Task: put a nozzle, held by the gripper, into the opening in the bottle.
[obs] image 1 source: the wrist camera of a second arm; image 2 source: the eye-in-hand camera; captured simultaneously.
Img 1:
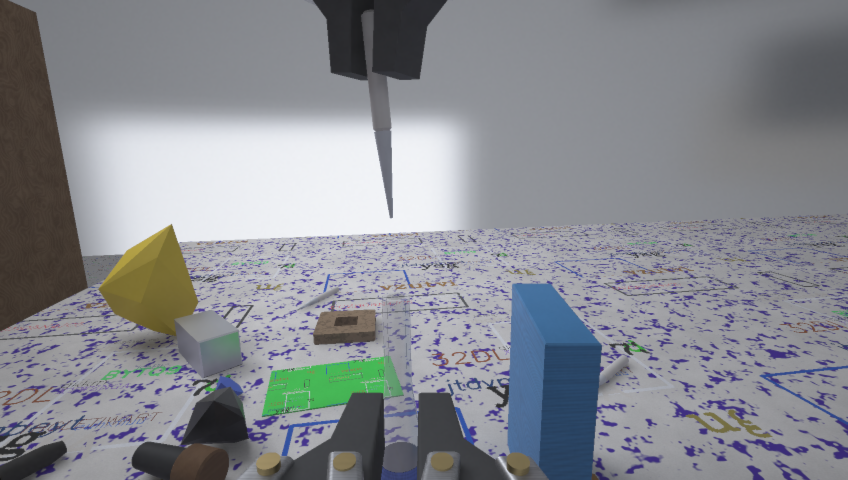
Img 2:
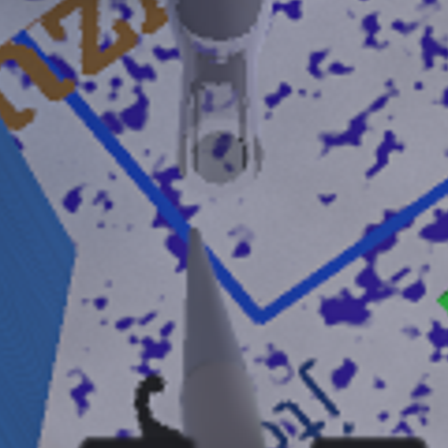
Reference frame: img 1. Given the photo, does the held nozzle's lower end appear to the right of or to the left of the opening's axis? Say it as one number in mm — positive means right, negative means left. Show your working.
Tip at (391, 218), opening at (395, 296)
Gap along the axis ≈ 32.0 mm
Pushed straight in, it lands at (394, 302)
Its miss has a component of 1.9 px left
Scale that way ≈ 2.62 px/mm
Offset = 1.9 / 2.62 = 0.7 mm
Final answer: -0.7
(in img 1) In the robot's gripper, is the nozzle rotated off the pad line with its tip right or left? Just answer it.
Right
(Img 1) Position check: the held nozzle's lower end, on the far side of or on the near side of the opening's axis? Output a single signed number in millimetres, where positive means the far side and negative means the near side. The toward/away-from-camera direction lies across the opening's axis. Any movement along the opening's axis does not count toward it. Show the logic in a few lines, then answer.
Img 1: tip at (391, 218), opening at (395, 296)
Img 2: tip at (194, 232), opening at (219, 157)
Let g be the gap along the axis, d the offset away from img 1's camera, and s the offset to the right in img 1
s ≈ -0.7 mm
In img 1 it looks 28.1 mm out along the axis: 0.94 g + 0.33 d = 28.1
In img 2 it looks 7.8 mm out along the axis: 0.4 g + 0.77 d + 0.5 s = 7.8
Solving: g = 32.0 mm, d = -6.0 mm
Final answer: -6.0
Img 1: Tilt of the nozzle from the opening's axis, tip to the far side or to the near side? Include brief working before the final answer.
If it were straight, the nozzle would be seen about 81° from end-on
It's seen about 83° from end-on
Its rear end leans 83 - 81 = 2° to the far side, so its tip points to the near side
Final answer: Near side
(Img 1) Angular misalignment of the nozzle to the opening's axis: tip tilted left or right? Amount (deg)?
Right, 4 degrees
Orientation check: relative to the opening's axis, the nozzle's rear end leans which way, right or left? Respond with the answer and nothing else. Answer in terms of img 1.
Left
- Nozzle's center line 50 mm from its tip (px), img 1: (376, 72)
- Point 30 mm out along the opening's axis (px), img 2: (219, 270)
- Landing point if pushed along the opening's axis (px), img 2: (198, 117)
